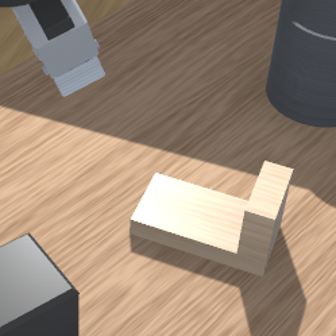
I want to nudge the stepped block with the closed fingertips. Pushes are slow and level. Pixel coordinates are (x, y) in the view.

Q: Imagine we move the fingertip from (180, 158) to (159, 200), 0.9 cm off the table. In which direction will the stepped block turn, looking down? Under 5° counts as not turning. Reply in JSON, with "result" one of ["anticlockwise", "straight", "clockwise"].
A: {"result": "anticlockwise"}
